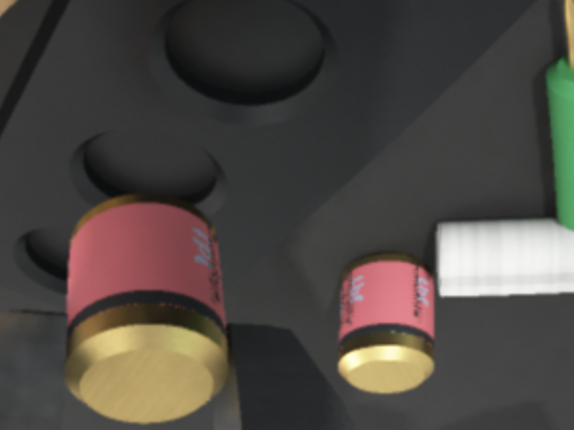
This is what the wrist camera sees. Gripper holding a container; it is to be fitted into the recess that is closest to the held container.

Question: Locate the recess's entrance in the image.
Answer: (147, 181)

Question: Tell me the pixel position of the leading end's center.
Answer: (143, 235)

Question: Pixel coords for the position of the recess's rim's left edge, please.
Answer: (80, 169)

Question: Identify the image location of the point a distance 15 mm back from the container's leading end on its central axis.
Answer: (145, 320)

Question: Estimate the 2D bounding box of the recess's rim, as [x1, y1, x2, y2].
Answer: [80, 137, 215, 220]

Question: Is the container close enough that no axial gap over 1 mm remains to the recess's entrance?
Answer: no

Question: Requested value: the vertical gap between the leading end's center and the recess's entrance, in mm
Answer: 17

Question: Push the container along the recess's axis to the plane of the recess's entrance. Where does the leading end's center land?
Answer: (160, 140)

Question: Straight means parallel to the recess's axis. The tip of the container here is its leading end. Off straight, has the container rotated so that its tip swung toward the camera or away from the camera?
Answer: Away from the camera

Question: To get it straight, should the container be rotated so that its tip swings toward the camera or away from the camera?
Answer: Toward the camera

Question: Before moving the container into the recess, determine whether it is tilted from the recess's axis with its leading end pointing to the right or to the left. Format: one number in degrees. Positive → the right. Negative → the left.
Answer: -8.8

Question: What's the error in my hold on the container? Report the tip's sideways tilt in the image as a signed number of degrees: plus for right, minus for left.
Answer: -8.8°

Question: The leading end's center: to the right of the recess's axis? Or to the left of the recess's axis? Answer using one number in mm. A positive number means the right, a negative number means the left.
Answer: +1

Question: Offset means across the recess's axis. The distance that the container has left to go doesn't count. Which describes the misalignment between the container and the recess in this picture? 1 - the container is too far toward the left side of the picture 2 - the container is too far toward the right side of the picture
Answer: 2

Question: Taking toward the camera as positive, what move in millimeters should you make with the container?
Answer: -11 mm

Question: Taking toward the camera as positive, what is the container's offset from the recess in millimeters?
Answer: 11 mm
